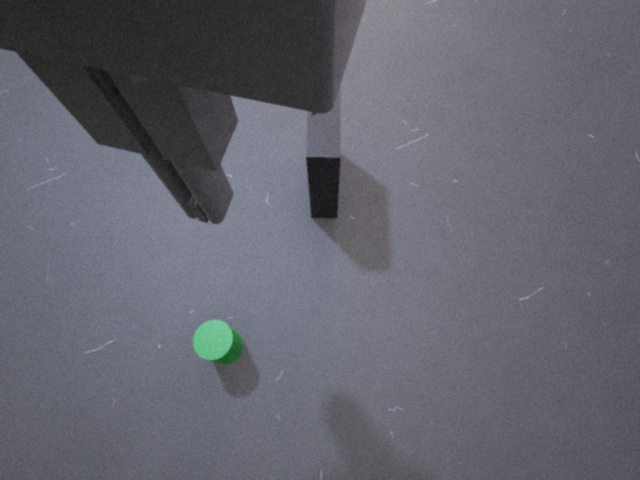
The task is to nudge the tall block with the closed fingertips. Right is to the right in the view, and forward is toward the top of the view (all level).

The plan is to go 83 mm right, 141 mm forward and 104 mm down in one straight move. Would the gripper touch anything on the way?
Yes
